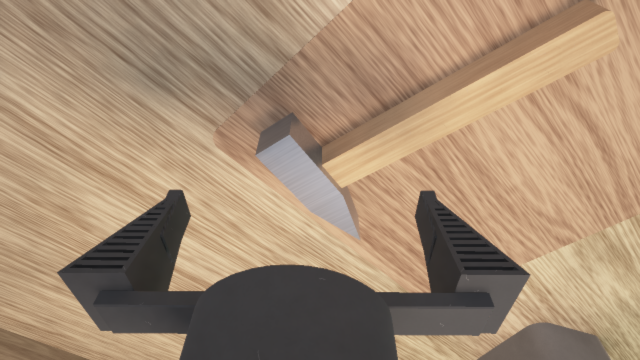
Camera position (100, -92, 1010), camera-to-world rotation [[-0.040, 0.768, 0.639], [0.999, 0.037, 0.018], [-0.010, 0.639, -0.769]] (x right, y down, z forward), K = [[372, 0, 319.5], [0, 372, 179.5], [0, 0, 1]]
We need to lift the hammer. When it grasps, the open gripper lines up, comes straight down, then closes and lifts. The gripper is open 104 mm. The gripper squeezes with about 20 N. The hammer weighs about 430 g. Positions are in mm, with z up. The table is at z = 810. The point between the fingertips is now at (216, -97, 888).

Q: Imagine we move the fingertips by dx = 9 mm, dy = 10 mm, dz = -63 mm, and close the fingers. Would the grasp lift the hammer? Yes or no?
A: No
